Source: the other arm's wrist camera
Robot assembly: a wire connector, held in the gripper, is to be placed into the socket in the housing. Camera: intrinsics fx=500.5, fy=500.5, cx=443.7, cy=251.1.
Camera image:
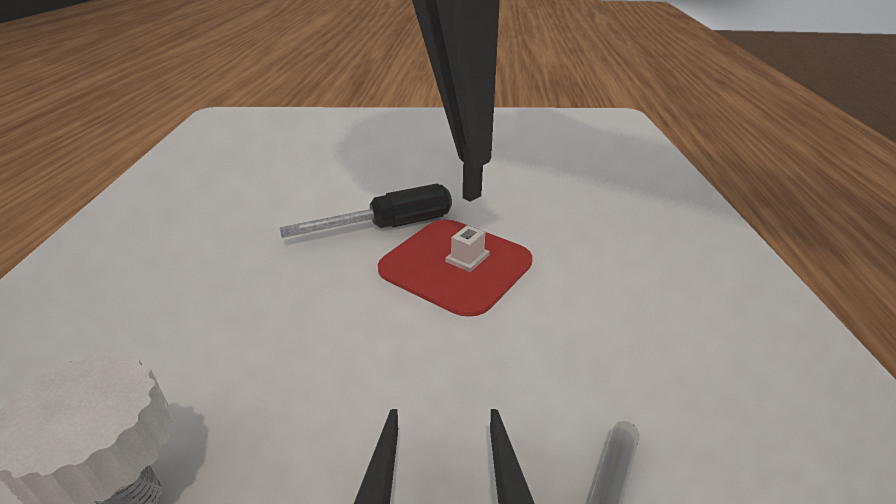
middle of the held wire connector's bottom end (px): x=471, y=197
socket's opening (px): x=468, y=234
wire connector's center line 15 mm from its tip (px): x=473, y=168
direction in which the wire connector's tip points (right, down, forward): [0.00, 0.82, 0.58]
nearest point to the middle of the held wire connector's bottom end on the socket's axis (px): x=469, y=198
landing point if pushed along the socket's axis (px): x=470, y=232
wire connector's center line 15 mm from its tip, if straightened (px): x=473, y=168
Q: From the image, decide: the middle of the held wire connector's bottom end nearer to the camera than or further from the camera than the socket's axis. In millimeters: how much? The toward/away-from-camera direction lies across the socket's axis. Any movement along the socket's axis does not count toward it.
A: further, 1.3 mm
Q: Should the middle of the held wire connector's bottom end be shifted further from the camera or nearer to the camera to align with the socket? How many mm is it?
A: nearer, 1.3 mm
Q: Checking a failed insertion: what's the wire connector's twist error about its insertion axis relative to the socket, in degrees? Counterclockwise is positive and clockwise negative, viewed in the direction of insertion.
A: -10°
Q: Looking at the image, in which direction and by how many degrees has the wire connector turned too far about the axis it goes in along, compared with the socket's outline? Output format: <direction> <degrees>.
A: clockwise 10
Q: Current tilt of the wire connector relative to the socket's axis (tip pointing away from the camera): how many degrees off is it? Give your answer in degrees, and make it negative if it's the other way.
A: 0
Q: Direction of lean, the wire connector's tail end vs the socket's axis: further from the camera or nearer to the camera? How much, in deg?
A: 0°
